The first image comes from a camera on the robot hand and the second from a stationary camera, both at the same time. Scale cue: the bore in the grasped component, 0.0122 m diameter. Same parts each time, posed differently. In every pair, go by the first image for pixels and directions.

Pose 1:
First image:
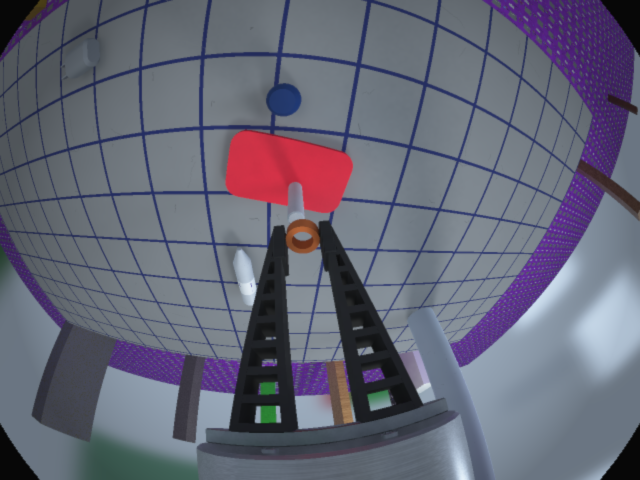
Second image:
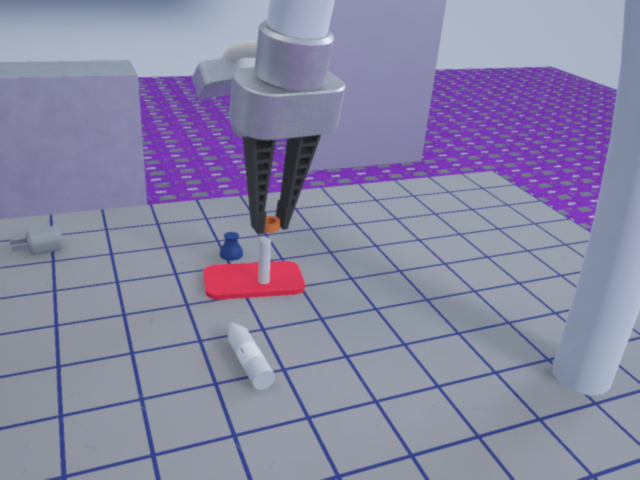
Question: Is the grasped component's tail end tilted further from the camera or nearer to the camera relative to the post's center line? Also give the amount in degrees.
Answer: 0°
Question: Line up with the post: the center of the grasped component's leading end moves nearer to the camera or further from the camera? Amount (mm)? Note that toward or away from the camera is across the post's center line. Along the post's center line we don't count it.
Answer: Nearer, 1.7 mm
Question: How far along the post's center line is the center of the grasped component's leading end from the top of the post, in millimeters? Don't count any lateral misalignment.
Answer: 12.0 mm

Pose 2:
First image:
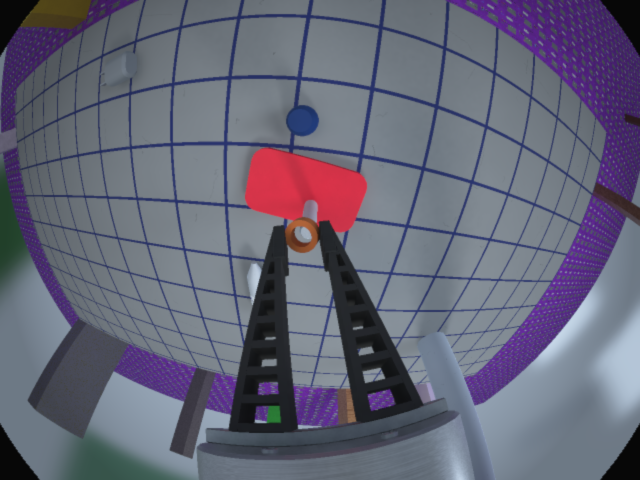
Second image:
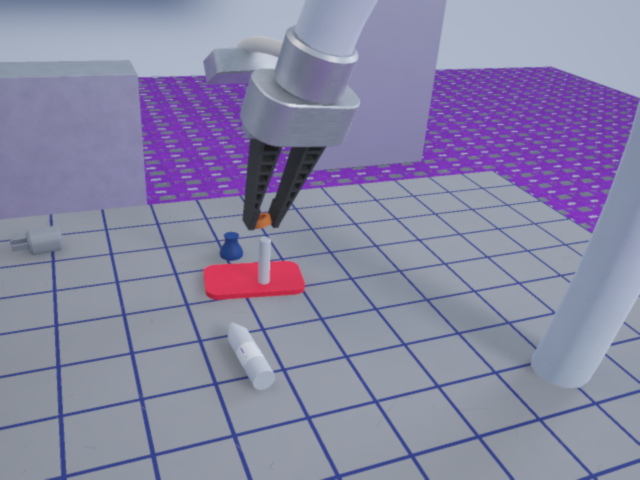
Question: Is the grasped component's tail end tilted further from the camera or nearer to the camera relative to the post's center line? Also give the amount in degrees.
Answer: Nearer, 10°
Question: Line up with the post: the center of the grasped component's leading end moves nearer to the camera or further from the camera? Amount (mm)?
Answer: Further, 6.0 mm
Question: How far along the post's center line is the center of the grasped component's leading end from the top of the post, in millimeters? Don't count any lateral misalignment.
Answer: 12.8 mm

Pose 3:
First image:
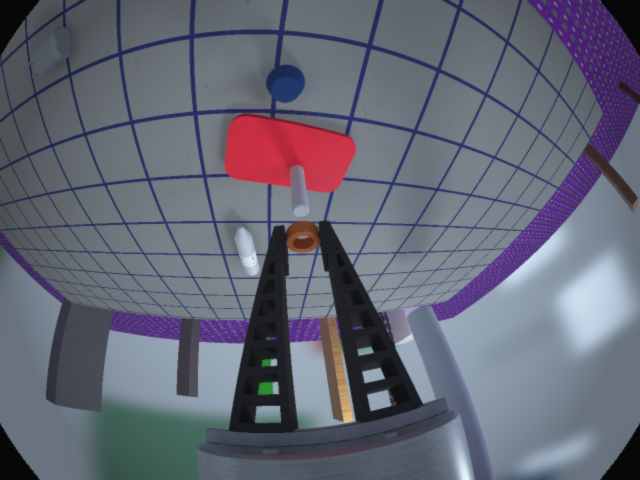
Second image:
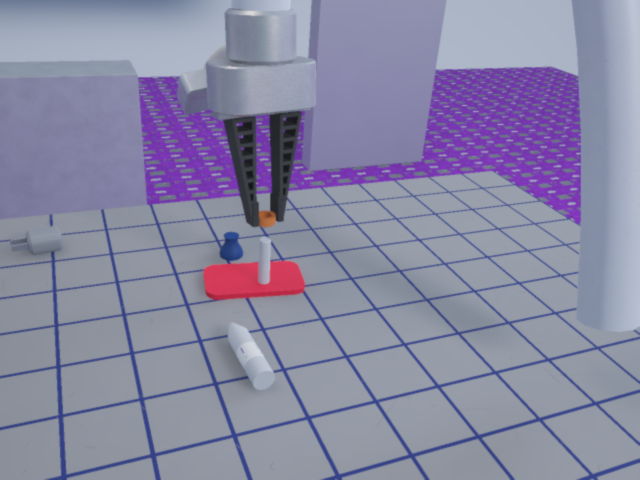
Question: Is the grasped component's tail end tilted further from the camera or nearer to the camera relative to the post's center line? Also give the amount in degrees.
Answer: 0°
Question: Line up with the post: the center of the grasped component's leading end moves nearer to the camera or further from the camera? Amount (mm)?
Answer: Further, 0.4 mm
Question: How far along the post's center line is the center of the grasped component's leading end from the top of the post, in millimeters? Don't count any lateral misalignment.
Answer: 17.6 mm

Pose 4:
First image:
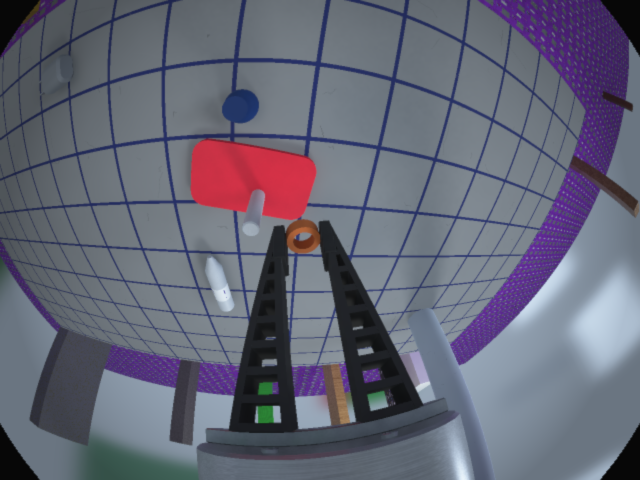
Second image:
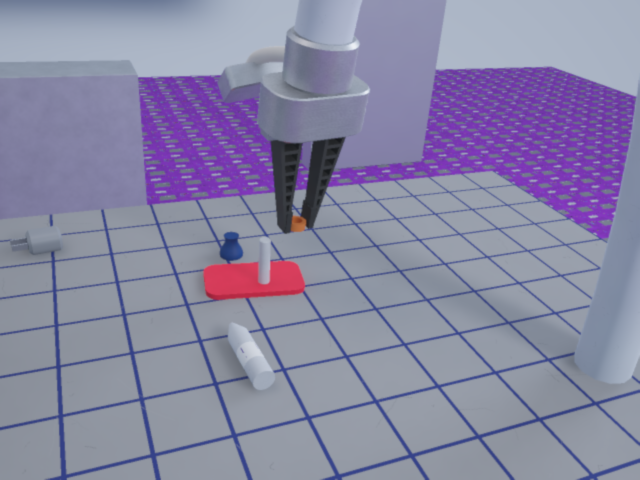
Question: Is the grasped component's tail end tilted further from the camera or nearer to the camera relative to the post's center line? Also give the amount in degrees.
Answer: Further, 2°
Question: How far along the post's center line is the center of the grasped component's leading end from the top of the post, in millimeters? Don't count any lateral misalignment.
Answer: 6.6 mm
